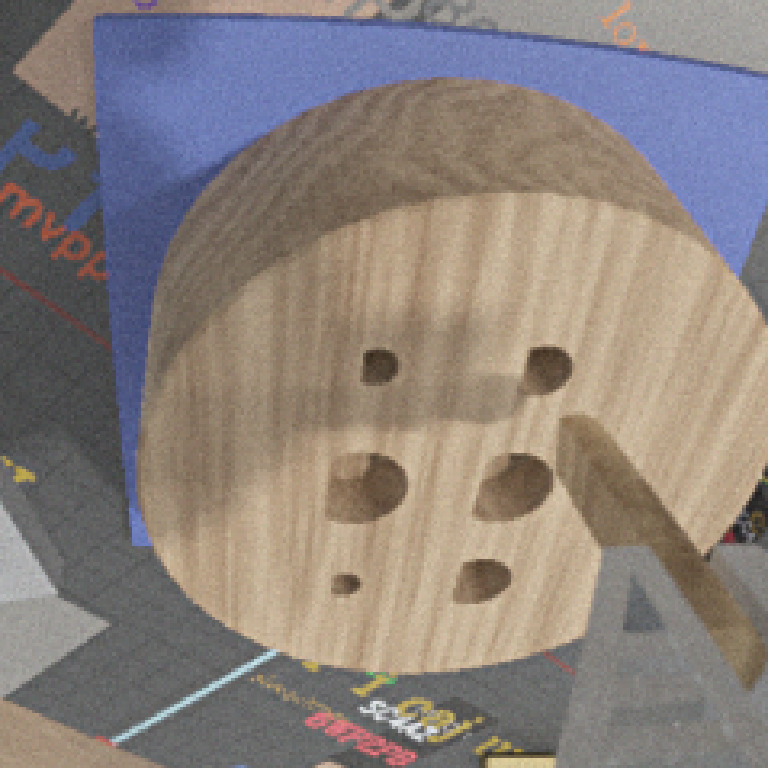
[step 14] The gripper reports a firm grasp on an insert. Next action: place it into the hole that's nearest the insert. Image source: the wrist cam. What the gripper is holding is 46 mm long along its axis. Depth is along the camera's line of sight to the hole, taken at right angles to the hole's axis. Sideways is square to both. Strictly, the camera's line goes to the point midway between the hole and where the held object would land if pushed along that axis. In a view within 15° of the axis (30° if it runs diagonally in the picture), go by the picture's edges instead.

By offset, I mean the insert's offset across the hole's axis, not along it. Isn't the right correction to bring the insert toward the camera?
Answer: Yes
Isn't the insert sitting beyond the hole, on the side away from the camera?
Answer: Yes
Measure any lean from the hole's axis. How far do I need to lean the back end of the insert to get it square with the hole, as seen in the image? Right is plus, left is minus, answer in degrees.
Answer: -6°
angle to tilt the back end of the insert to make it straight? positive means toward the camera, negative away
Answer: -20°
